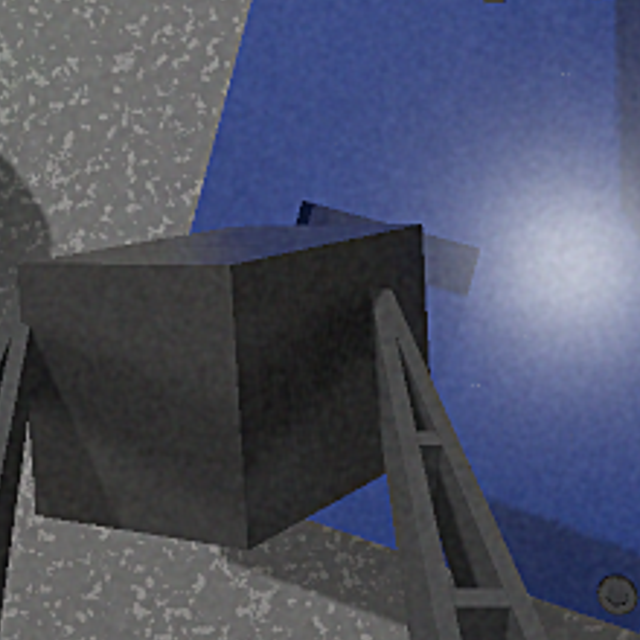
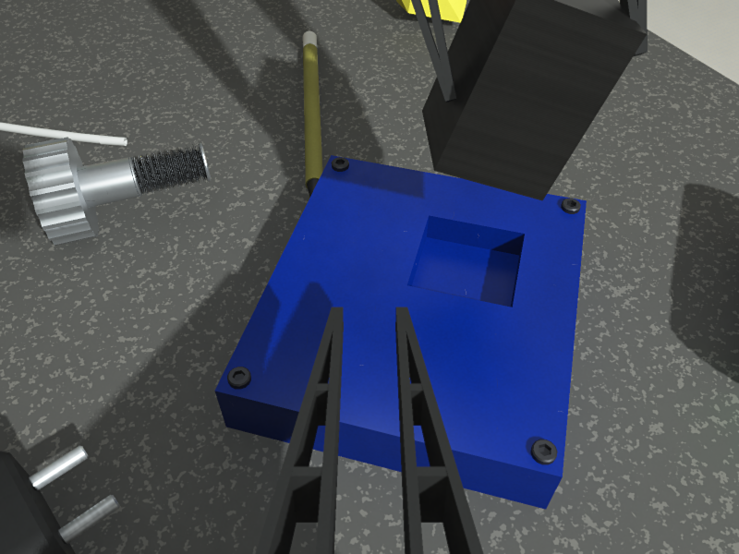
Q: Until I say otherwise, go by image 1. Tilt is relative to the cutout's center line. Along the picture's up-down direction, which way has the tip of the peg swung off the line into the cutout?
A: Upward
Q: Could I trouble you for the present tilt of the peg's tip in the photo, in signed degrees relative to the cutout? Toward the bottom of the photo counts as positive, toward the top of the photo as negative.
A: -7°
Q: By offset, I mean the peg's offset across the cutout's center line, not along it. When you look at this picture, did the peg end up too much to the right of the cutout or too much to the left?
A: right
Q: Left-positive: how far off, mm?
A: -1.5 mm
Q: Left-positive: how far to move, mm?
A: 1.5 mm
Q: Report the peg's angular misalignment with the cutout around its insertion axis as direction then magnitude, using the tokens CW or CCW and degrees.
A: CCW 16
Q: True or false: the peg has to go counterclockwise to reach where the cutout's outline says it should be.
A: False.
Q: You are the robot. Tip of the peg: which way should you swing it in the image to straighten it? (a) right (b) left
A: b
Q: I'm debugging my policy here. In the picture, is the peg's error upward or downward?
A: Downward
